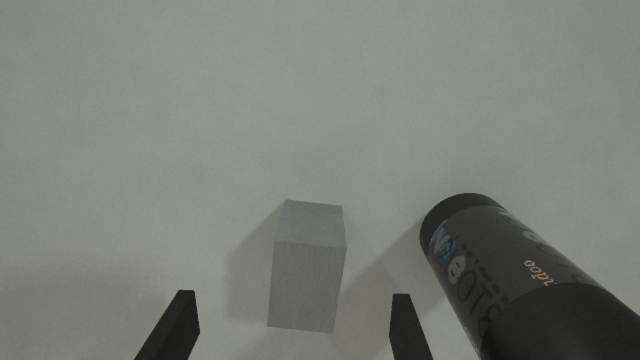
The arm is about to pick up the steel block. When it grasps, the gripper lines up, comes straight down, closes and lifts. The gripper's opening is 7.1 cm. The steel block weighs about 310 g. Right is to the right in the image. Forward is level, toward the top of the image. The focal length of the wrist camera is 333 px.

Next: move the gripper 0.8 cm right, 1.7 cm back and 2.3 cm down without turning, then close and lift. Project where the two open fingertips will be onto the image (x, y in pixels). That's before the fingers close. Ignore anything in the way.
(237, 307) and (395, 309)

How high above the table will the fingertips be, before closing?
2.2 cm

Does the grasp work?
Yes.

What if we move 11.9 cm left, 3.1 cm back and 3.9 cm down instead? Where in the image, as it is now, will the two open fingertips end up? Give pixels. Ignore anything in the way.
(2, 305) and (139, 308)

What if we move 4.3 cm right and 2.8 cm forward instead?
(313, 244) and (523, 248)
